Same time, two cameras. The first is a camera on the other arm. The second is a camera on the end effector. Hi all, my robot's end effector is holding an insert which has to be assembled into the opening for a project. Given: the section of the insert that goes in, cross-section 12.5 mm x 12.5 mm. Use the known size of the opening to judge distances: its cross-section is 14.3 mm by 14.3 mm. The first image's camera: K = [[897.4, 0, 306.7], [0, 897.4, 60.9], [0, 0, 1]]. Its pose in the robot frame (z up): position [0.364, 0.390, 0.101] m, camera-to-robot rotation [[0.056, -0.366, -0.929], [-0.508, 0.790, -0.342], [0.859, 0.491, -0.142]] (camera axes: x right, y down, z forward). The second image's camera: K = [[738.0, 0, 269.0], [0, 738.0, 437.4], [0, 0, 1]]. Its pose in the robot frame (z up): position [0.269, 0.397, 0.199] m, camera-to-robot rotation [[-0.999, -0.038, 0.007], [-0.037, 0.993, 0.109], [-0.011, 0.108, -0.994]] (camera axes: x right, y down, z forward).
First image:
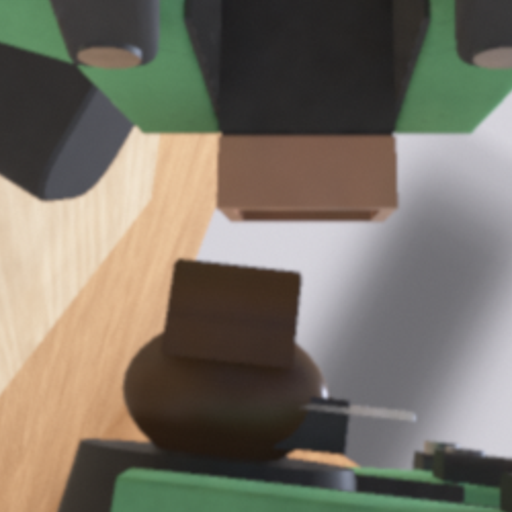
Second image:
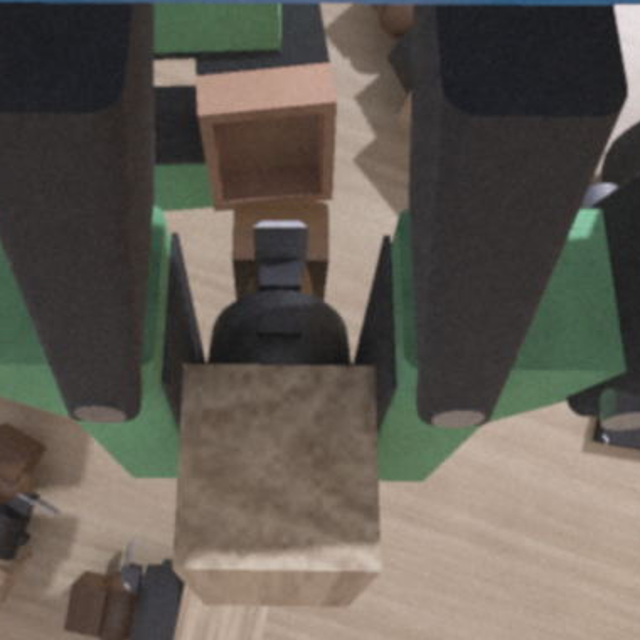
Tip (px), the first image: (240, 272)
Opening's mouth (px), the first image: (307, 215)
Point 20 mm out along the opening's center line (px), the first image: (307, 420)
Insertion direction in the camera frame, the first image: [0.00, -0.97, 0.25]
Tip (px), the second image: (280, 228)
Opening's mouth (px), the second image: (270, 161)
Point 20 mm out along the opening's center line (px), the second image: (284, 282)
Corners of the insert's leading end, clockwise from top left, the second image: (236, 201), (326, 202), (320, 252), (240, 251)
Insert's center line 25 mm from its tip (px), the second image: (278, 394)
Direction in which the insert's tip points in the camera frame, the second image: [0.02, -0.95, 0.32]
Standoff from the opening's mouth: 5.7 mm
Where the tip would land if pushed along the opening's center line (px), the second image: (277, 196)
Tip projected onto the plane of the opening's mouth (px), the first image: (241, 216)
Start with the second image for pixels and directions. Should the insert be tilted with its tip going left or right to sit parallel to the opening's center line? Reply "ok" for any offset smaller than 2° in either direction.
Left
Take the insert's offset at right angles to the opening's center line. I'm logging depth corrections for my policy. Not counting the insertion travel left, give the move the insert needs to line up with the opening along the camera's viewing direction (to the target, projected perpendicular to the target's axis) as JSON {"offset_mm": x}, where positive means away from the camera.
{"offset_mm": -6.9}
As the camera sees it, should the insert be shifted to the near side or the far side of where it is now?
the near side
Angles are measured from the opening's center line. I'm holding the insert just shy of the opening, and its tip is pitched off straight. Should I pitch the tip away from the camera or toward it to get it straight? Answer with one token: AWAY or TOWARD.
AWAY
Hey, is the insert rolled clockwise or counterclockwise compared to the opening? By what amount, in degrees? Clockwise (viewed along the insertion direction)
2.0° clockwise
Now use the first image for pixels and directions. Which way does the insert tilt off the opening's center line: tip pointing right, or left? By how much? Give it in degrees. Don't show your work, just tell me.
6.1° right
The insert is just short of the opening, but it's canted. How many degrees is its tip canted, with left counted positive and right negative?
-6.1°
